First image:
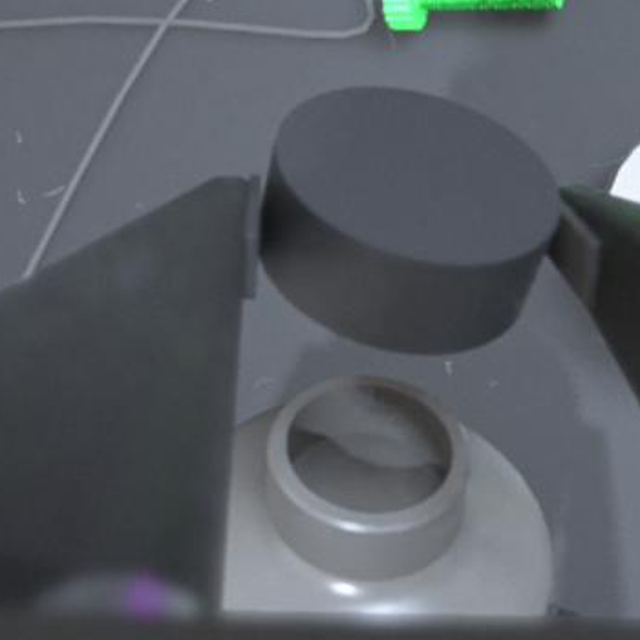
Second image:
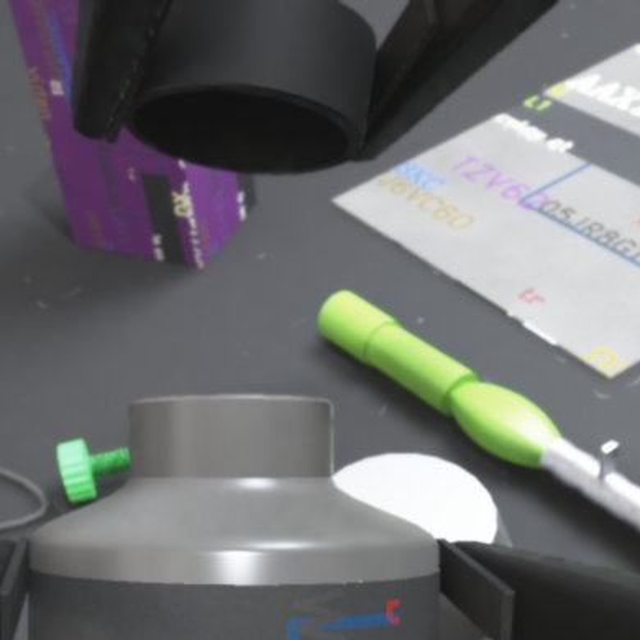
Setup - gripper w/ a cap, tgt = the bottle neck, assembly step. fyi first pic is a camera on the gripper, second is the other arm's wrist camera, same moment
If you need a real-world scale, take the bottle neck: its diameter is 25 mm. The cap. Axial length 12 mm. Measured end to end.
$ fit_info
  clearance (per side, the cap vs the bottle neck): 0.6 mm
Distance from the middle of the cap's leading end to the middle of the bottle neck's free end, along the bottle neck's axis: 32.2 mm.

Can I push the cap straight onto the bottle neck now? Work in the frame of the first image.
No. Swing the cap's tail end 9° left, pivoting on its leading end. Move the cap 3 mm away from the camera. Then push it straight on.
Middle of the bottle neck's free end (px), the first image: (369, 445)
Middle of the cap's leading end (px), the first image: (391, 256)
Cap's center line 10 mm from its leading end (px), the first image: (413, 182)
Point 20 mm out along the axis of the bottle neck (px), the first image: (380, 324)
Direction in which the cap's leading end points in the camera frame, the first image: [-0.19, 0.81, 0.55]
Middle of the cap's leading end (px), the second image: (239, 134)
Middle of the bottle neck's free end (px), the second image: (230, 401)
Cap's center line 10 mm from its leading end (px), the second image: (251, 54)
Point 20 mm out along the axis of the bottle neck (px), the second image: (230, 240)
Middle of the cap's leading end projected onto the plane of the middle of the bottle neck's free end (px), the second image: (239, 400)
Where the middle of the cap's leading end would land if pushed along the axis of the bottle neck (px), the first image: (371, 463)
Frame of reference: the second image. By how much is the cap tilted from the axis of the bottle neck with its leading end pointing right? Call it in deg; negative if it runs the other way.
-8
